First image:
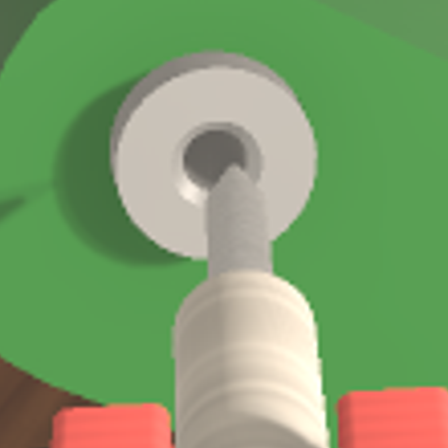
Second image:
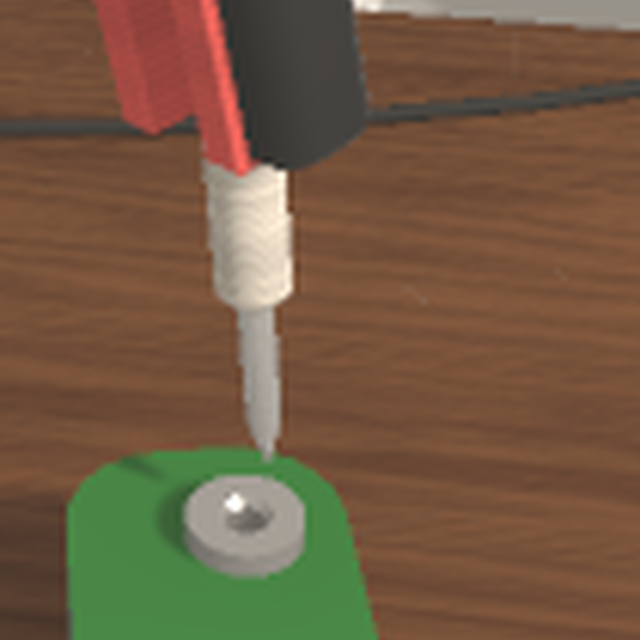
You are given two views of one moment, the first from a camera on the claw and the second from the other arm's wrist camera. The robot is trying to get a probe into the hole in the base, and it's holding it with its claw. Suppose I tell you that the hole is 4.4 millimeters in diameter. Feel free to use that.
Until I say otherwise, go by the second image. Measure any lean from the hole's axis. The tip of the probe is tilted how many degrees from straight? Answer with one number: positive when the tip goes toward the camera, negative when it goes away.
+4.1°

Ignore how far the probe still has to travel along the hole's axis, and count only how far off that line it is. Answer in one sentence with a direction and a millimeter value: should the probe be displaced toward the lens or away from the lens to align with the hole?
It should be displaced 1.5 mm toward the lens.

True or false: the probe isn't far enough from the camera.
False

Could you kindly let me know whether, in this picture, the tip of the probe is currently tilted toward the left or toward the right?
The tip is tilted toward the right.

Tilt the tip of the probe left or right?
Left

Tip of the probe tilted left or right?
Right

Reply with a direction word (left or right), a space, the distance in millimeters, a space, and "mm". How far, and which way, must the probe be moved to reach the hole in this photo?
left 2.1 mm
